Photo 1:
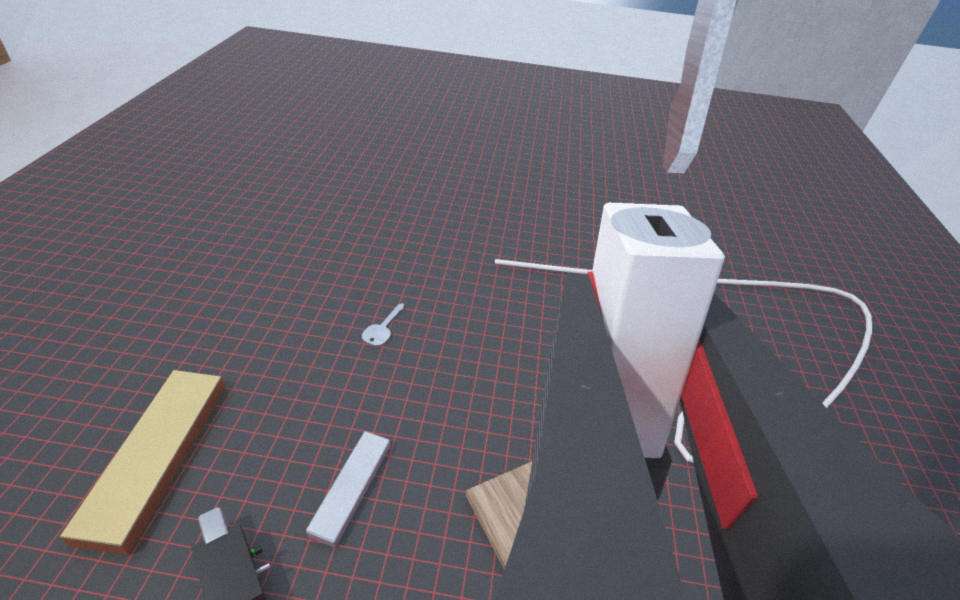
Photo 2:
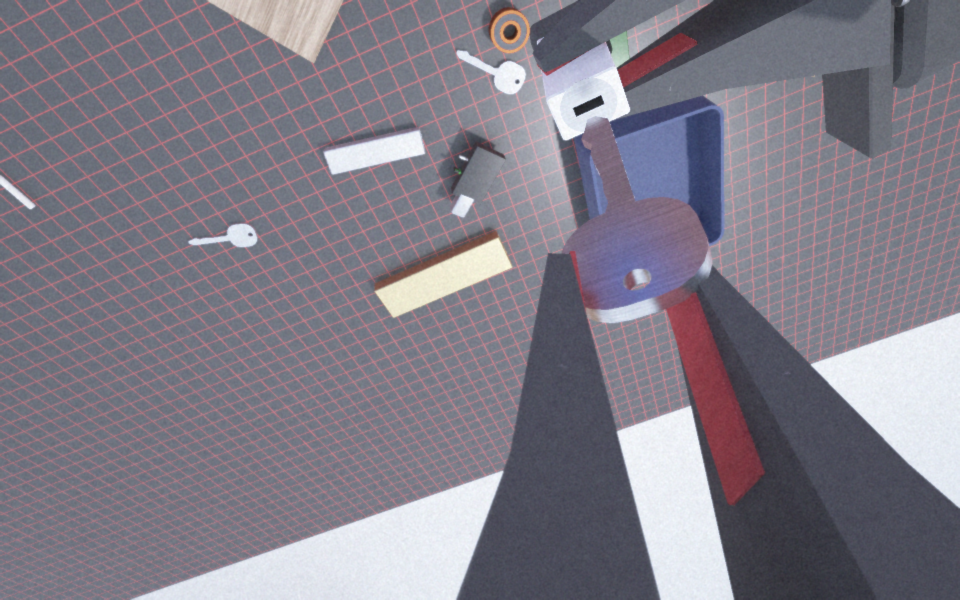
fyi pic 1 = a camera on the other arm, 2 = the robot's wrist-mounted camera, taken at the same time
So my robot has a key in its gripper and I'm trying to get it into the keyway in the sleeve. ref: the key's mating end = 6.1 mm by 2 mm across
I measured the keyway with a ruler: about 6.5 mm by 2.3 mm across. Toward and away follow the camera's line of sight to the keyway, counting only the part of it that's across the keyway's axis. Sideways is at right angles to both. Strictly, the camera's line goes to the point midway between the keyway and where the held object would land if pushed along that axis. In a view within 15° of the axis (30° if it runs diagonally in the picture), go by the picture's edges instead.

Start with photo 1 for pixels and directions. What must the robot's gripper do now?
It's lined up and straight, so slide it straight in.

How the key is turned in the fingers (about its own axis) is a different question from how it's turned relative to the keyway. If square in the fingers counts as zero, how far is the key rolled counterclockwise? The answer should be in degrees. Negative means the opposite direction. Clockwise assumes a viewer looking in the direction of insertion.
30.3

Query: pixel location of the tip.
[673, 170]

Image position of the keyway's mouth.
[659, 225]

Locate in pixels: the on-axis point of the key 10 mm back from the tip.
[694, 80]

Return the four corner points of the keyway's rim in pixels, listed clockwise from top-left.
[644, 215], [661, 216], [677, 237], [657, 236]

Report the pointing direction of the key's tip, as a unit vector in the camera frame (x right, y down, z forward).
[-0.05, 0.85, 0.52]

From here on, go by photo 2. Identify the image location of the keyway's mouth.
[588, 105]

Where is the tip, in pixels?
[592, 121]

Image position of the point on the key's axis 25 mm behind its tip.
[612, 191]

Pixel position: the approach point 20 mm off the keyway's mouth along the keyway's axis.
[602, 154]

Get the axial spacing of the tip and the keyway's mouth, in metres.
0.007 m

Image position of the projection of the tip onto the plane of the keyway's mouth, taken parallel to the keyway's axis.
[588, 106]

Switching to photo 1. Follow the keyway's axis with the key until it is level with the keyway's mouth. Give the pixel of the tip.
[659, 225]
